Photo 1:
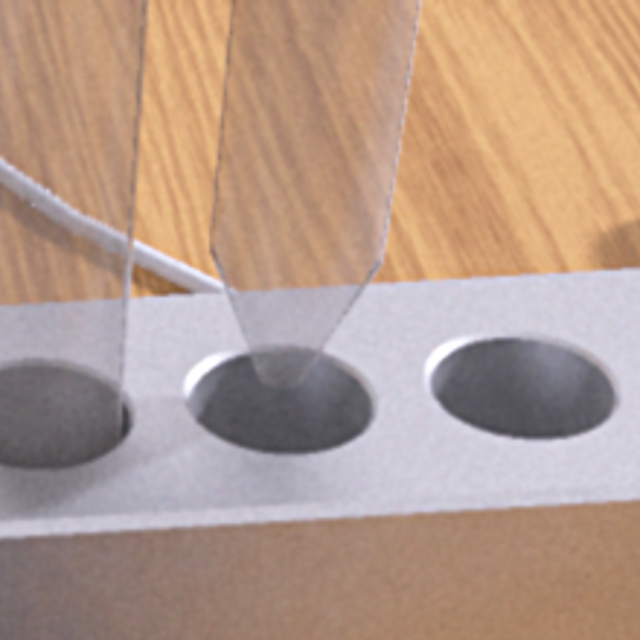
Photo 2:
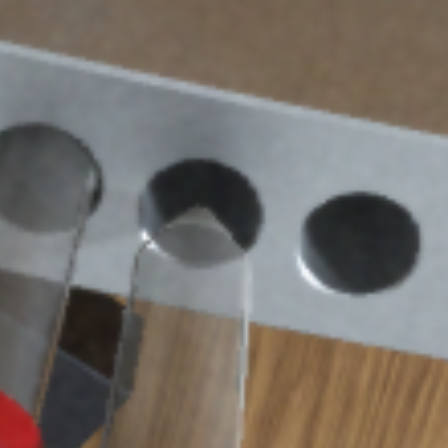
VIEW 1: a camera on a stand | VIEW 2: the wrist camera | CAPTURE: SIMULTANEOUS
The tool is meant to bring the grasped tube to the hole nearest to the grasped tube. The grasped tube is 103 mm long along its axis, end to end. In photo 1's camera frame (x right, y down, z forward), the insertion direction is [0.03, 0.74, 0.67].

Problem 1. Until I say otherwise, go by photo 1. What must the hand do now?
It's lined up and straight, so slide it straight in.
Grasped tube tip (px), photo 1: [280, 377]
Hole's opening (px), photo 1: [281, 398]
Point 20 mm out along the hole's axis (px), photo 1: [306, 183]
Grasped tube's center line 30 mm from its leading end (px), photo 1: [320, 39]
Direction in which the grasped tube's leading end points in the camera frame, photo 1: [0.03, 0.74, 0.67]
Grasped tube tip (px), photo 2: [199, 218]
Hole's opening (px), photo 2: [200, 214]
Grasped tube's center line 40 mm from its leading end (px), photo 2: [173, 424]
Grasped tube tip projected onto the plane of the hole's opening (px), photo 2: [200, 210]
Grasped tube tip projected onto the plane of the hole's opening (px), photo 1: [278, 394]

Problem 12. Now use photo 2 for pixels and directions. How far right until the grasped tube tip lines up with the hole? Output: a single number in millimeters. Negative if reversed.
0.1
